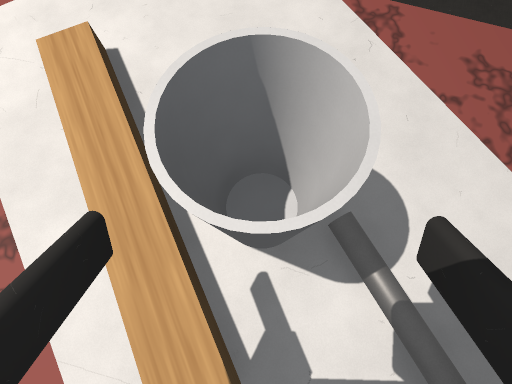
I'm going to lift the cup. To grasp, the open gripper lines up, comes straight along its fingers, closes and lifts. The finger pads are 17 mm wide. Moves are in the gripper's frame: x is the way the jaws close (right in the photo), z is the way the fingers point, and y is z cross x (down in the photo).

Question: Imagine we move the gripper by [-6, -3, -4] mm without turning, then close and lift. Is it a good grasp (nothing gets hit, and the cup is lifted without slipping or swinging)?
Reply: No.
